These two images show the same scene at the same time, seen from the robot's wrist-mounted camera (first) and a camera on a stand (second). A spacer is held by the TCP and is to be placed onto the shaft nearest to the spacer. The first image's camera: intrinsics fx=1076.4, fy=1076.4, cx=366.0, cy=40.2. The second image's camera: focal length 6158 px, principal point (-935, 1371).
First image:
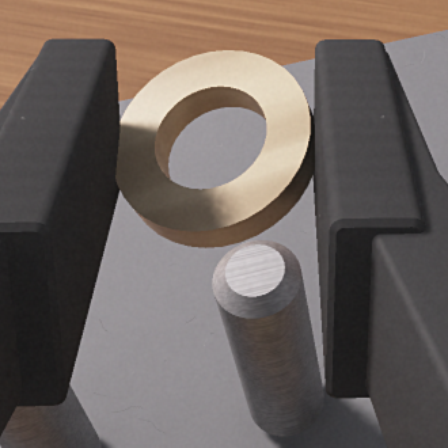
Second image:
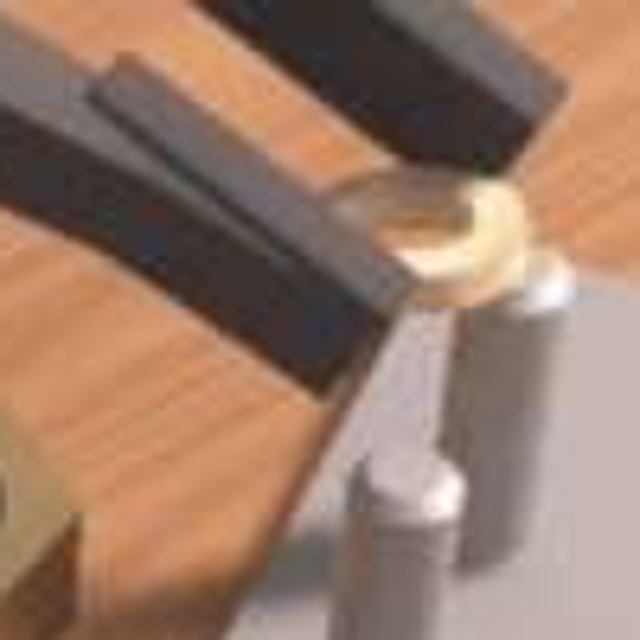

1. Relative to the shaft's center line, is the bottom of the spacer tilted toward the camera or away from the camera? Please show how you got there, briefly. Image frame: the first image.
Bottom at (222, 155)
10 mm back along its center line: (193, 109)
If it were straight, that would be at (207, 94)
The difference has a component of 9.3 px toward the camera
At about 7.44 px/mm, that's 9.3 / 7.44 = 1.2 mm
Its top leans asin(1.2 / 10) = 7° that way, so its bottom points away from the camera
So: away
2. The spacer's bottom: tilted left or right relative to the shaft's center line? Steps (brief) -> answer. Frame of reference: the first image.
Bottom at (222, 155)
10 mm back along its center line: (193, 109)
If it were straight, that would be at (207, 94)
The difference has a component of 16.9 px left
At about 10.14 px/mm, that's 16.9 / 10.14 = 1.7 mm
Its top leans asin(1.7 / 10) = 10° that way, so its bottom points right
So: right
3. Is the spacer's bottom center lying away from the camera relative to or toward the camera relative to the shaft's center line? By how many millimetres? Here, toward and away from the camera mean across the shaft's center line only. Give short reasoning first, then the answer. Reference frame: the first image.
The first image: bottom at (222, 155), shaft at (255, 270)
The second image: bottom at (412, 260), shaft at (406, 472)
Let g be the gap along the axis, d the offset away from the first image's camera, and s the offset to the right in the first image
s ≈ -0.5 mm
In the first image it looks 12.5 mm out along the axis: 0.54 g + 0.84 d = 12.5
In the second image it looks 20.1 mm out along the axis: 0.73 g - 0.15 d - 0.66 s = 20.1
Solving: g = 26.6 mm, d = -2.2 mm
So: toward, 2.2 mm
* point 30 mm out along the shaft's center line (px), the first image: (218, 118)
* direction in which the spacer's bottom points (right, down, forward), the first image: [0.18, 0.55, 0.82]
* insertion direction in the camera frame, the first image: [0.05, 0.69, 0.72]
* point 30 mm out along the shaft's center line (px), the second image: (436, 241)
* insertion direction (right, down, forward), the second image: [0.07, 0.63, 0.78]
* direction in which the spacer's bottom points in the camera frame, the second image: [0.11, 0.77, 0.63]
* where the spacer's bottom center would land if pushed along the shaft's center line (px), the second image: (386, 463)
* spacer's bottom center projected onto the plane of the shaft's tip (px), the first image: (254, 285)
